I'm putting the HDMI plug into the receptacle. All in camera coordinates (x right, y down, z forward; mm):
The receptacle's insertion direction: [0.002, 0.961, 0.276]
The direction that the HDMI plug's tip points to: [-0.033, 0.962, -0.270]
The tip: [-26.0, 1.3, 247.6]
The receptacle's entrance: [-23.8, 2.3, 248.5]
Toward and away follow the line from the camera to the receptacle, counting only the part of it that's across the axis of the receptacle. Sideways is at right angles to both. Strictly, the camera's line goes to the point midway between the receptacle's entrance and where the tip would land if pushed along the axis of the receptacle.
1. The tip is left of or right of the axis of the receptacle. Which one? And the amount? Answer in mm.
left, 2.2 mm
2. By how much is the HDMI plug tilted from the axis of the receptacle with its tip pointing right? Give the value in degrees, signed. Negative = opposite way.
-5.1
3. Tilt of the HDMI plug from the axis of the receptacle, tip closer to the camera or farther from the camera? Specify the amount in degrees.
closer, 31.4°
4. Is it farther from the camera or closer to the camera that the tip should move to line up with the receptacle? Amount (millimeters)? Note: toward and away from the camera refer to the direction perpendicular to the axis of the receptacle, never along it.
farther, 0.3 mm
